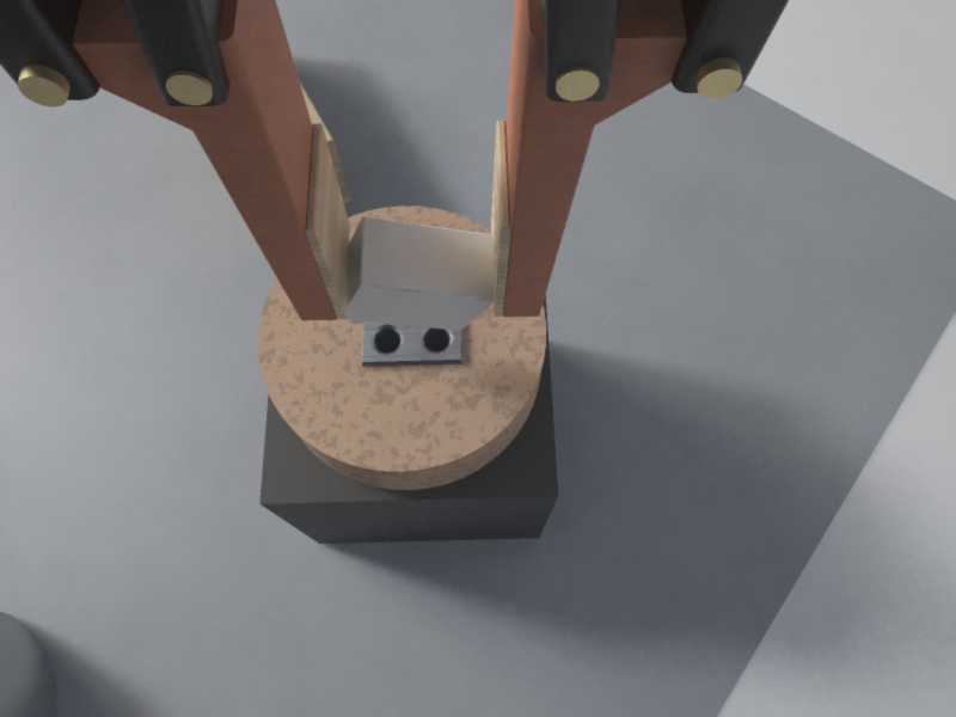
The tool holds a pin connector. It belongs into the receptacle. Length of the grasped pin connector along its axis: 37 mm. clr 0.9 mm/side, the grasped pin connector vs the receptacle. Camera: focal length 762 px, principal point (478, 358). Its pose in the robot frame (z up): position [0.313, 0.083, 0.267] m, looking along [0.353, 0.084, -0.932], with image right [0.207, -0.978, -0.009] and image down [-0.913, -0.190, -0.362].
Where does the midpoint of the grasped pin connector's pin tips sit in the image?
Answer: (384, 317)
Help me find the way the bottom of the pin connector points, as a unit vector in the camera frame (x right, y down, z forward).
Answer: [-0.34, 0.23, 0.91]
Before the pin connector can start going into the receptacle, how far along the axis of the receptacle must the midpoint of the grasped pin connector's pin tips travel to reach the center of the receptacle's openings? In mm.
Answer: 14.4 mm
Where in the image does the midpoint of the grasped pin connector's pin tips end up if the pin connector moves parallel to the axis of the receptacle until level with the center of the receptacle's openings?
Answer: (391, 341)
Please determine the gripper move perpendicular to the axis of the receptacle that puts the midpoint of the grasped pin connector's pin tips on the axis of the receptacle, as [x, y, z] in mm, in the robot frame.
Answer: [1.7, -4.6, 0.0]
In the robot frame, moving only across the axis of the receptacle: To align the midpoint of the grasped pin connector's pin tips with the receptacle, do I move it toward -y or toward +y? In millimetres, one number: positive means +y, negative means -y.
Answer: -4.6
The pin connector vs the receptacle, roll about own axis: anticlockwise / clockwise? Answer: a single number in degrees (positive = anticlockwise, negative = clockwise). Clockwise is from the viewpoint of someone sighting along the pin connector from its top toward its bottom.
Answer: 0
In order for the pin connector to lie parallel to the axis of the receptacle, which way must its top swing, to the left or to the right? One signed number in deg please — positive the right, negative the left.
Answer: -18
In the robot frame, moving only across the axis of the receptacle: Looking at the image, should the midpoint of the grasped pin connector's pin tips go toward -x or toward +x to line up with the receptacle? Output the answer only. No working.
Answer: +x
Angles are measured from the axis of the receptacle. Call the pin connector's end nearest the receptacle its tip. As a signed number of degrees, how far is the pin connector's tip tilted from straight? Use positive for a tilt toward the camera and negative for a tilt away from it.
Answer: -12°
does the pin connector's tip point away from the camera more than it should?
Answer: yes
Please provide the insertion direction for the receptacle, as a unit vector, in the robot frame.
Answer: [0.00, 0.00, -1.00]
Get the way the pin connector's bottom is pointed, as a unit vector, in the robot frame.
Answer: [0.04, 0.36, -0.93]
